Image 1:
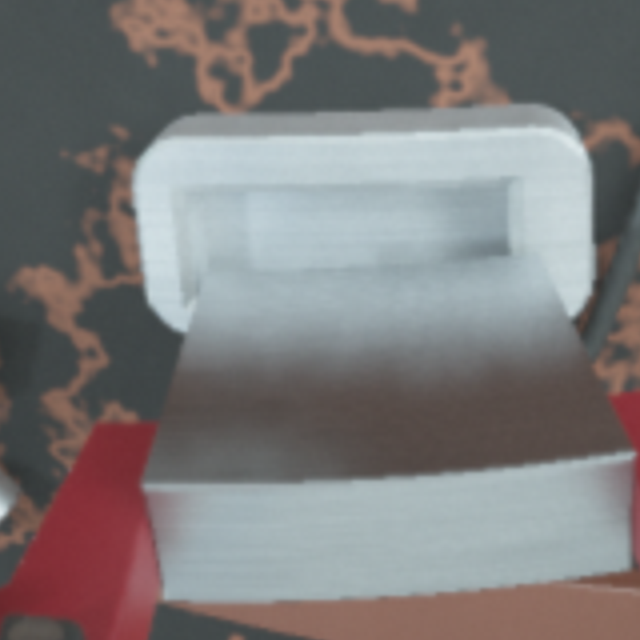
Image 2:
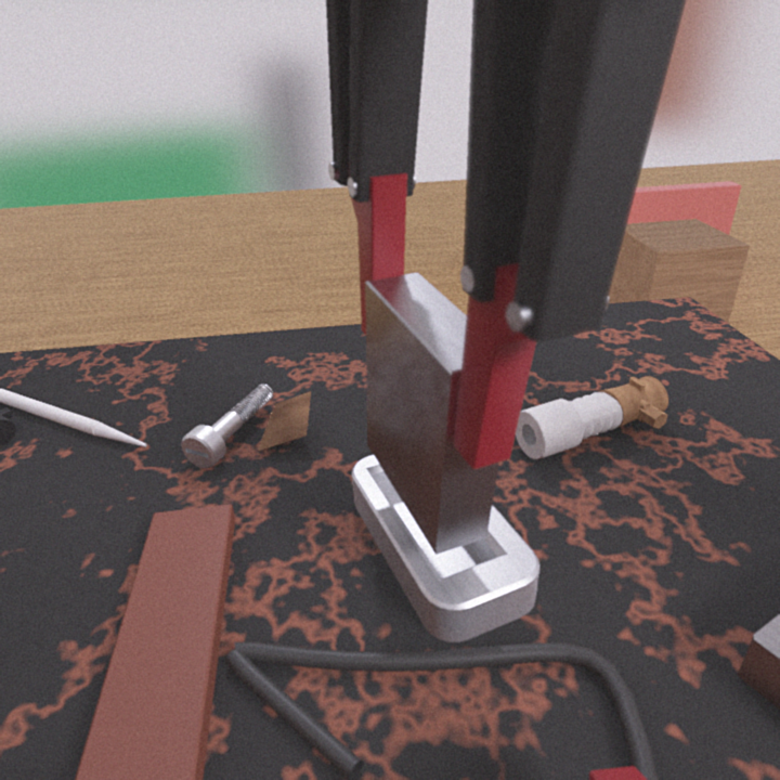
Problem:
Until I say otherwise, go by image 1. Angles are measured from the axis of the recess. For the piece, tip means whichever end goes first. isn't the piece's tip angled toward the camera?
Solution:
no

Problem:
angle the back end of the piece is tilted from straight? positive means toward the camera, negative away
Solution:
+2°

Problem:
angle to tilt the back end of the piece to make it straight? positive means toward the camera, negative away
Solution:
-2°

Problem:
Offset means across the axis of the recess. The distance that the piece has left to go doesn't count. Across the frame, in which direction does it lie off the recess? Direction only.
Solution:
right

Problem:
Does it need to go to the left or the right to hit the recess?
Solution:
left

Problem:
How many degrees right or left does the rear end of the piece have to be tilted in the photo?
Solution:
4° left.

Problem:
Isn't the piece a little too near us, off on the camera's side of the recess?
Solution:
No
